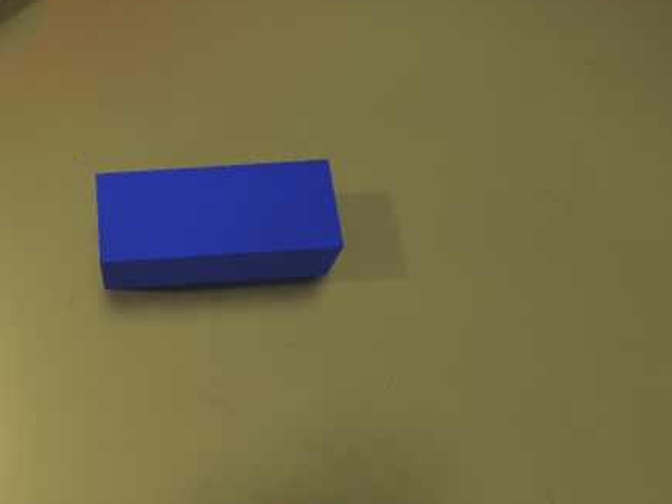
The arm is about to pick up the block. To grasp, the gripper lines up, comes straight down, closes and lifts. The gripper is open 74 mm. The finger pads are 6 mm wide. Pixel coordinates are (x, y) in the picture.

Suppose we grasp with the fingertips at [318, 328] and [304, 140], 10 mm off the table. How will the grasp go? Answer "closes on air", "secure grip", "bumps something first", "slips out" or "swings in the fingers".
secure grip
